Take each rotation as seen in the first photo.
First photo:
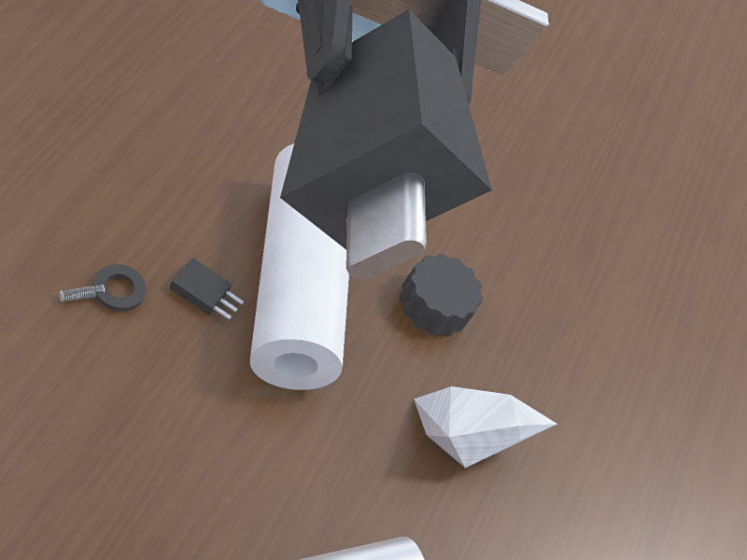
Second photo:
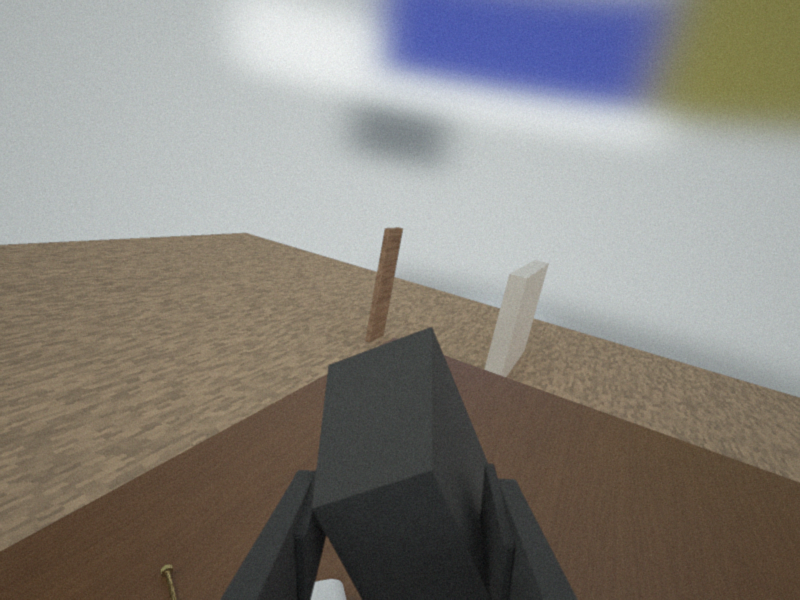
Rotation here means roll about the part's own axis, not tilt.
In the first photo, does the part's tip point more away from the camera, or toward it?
Toward
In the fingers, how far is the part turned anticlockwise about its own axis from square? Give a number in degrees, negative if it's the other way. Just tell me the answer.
-24
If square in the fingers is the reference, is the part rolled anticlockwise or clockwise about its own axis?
Clockwise
